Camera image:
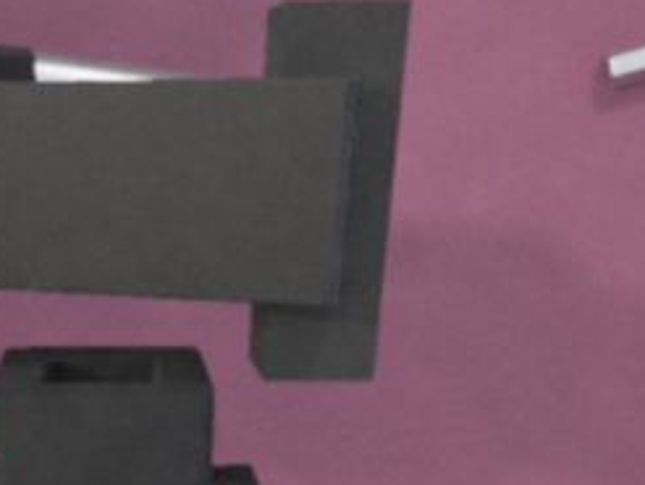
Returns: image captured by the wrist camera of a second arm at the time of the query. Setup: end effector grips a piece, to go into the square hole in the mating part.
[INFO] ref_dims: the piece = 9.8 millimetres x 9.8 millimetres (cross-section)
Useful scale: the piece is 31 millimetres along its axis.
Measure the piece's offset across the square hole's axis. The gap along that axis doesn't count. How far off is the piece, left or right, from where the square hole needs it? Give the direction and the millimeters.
19.4 mm right
